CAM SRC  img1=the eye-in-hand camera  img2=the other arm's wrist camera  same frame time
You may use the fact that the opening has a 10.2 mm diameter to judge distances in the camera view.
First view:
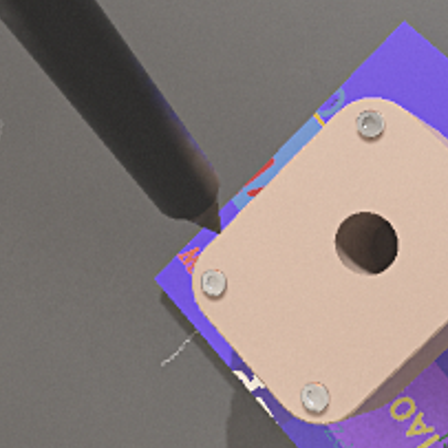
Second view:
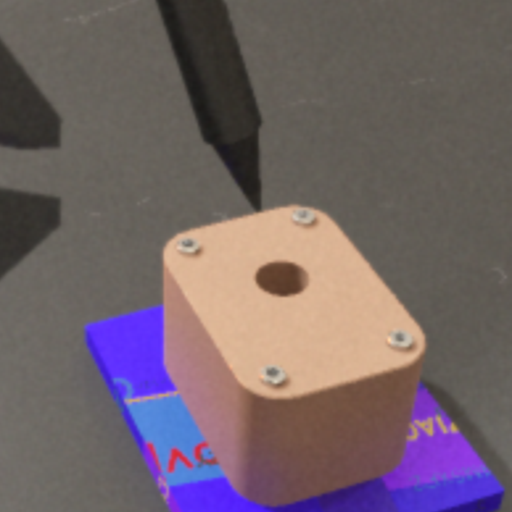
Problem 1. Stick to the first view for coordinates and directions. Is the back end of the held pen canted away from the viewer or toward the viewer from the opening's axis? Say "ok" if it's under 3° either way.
ok
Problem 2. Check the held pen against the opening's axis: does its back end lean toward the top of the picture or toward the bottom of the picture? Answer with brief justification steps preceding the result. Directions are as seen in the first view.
Leading end at (218,230)
50 mm back along its center line: (91,65)
If it were straight, that would be at (68,209)
The difference has a component of 147.2 px toward the top of the picture
At about 8.57 px/mm, that's 147.2 / 8.57 = 17.2 mm
Its back end leans asin(17.2 / 50) = 20° that way, so its leading end points toward the bottom of the picture
Answer: up
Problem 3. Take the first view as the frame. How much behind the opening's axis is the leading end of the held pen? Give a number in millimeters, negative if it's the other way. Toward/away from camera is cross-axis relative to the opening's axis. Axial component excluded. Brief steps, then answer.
The first view: leading end at (218,230), opening at (366,243)
The second view: leading end at (258,211), opening at (282,278)
Let g be the gap along the axis, d the offset away from the first view's camera, and s the offset downward in the first view
s ≈ 1.6 mm
In the first view it looks 21.1 mm out along the axis: 0.23 g + 0.97 d - 0.02 s = 21.1
In the second view it looks 10.8 mm out along the axis: 0.76 g - 0.59 d - 0.26 s = 10.8
Solving: g = 26.7 mm, d = 15.4 mm
Answer: 15.4
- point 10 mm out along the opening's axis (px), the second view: (285,236)
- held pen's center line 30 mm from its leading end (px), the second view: (205,46)
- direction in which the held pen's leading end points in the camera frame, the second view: [0.35, 0.79, 0.50]
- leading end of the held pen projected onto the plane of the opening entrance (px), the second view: (251,329)
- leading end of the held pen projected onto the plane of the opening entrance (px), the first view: (272,238)
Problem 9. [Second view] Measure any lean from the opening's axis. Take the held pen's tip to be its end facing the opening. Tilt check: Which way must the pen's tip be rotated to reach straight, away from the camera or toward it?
The tip must be rotated 7° away from the camera.
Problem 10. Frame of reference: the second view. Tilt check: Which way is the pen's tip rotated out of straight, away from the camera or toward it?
The tip is rotated 7° toward the camera.
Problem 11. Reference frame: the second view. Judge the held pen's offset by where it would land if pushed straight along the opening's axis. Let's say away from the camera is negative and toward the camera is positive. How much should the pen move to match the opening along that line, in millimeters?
-14.7 mm
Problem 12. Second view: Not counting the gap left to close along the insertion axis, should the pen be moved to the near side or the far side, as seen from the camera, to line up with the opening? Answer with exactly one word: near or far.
far
